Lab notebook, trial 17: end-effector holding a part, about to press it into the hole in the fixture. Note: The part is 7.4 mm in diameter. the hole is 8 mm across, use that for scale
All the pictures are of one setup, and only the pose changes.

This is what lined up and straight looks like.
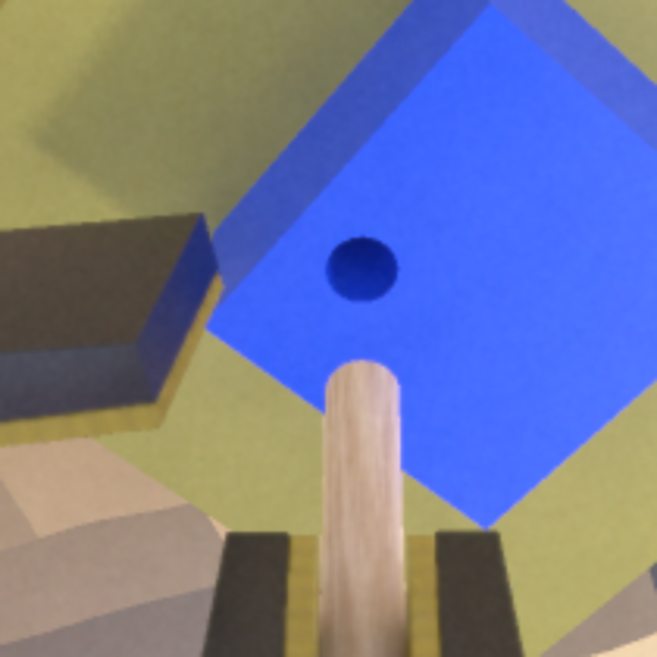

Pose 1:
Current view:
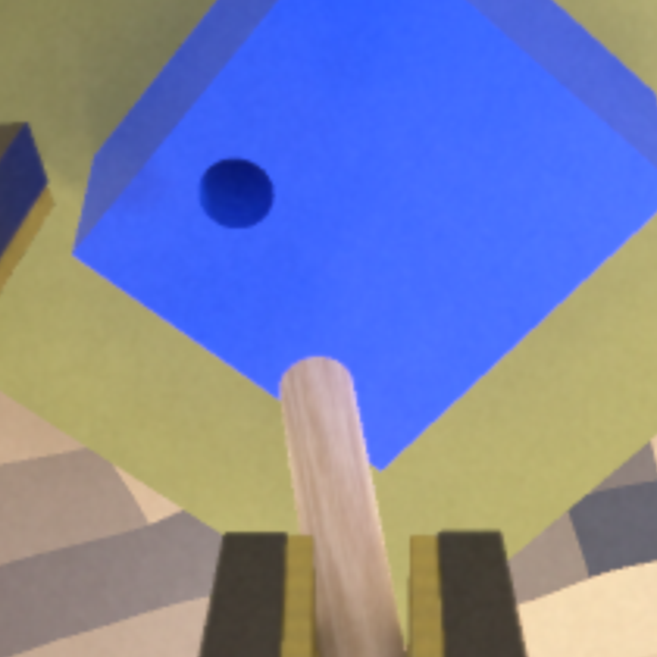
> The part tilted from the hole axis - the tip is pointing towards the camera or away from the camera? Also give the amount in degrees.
0.8° away
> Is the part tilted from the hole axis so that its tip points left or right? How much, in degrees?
6.5° left
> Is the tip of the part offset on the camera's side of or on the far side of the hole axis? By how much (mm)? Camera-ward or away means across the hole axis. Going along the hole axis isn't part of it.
9 mm to the far side

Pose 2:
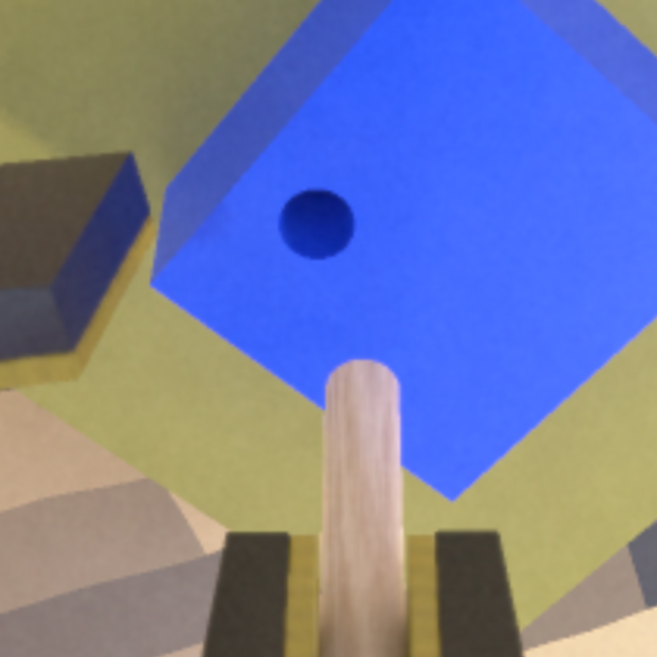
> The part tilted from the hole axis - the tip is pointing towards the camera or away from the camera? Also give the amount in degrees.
0.0°
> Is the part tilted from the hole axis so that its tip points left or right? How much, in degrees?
0.0°
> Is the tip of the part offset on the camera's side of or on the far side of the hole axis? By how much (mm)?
8 mm to the far side

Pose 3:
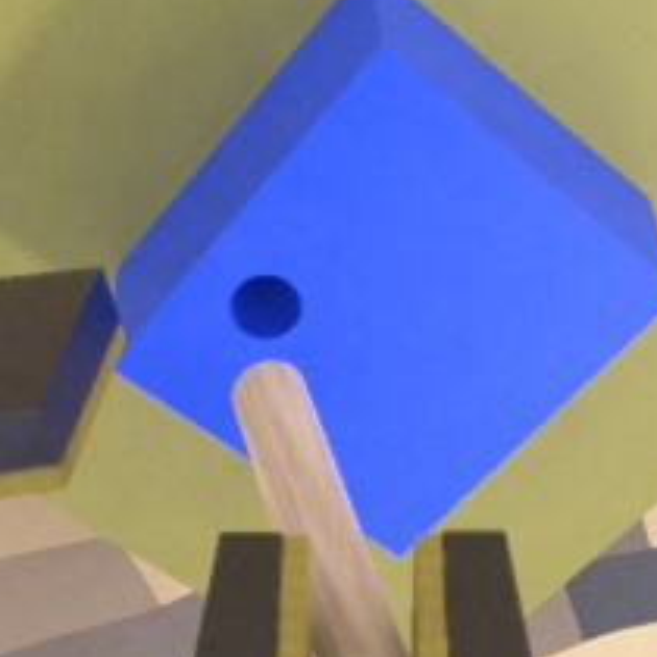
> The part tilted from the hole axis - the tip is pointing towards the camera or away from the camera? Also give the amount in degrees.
0.7° towards
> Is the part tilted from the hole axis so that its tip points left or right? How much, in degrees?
10.2° left
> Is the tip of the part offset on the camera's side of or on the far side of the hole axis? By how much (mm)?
4 mm to the camera's side

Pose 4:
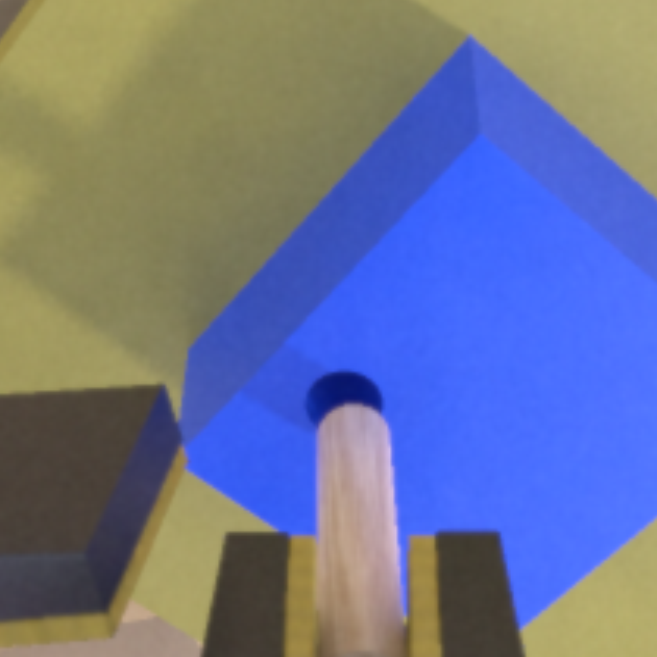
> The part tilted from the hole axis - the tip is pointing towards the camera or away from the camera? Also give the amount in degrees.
8.2° away
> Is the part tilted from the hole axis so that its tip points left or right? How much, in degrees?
1.1° left
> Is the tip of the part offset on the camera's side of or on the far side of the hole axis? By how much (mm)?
2 mm to the far side
